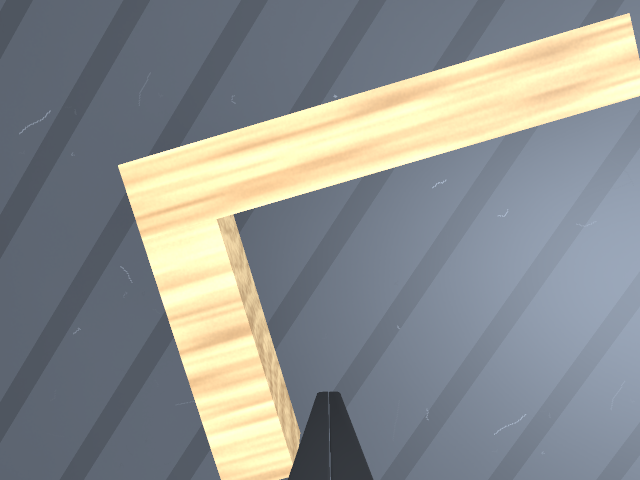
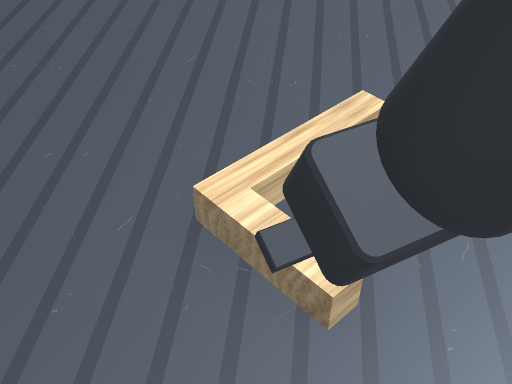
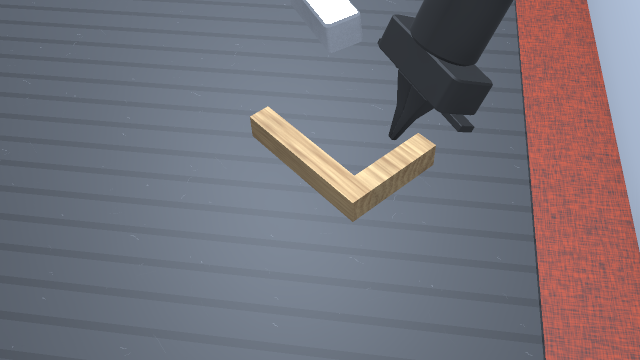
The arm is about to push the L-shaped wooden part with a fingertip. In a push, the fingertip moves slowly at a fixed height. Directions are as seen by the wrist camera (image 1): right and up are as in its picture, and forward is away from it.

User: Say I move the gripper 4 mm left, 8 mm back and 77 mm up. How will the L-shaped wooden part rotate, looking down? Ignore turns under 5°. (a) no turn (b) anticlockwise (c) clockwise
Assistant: a
